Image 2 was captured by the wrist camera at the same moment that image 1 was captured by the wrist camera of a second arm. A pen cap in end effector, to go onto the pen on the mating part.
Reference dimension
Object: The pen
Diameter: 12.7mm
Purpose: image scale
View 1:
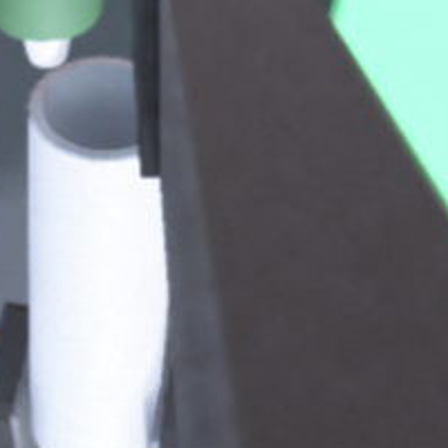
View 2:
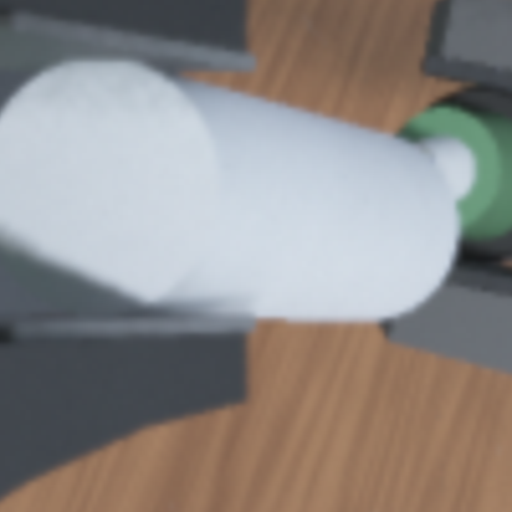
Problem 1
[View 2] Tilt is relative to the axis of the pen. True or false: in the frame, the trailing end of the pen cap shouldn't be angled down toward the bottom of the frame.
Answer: False
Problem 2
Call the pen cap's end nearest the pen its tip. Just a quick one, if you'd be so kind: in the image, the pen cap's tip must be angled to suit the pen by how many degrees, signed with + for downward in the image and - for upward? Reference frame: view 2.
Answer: -2°
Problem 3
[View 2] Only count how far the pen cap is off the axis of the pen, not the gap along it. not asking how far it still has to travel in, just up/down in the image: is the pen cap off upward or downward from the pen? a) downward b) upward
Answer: a
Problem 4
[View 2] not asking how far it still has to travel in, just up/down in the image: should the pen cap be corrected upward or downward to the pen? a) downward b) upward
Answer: b
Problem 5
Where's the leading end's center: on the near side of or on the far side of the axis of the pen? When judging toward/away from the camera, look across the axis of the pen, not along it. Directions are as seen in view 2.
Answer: far side
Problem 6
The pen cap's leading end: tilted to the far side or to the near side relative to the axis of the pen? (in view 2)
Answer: far side
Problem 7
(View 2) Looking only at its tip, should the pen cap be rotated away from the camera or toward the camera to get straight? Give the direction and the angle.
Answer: Toward the camera, 3°
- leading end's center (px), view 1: [104, 105]
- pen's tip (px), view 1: [47, 54]
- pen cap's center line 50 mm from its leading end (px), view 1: [94, 401]
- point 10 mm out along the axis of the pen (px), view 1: [50, 123]
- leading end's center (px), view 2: [369, 226]
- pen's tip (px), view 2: [416, 166]
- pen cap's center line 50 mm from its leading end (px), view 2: [120, 190]
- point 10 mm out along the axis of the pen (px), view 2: [376, 160]
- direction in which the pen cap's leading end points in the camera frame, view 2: [0.21, -0.02, 0.98]
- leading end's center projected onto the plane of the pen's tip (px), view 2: [400, 228]
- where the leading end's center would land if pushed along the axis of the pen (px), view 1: [104, 51]
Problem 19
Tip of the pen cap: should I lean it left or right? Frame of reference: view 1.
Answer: Left.
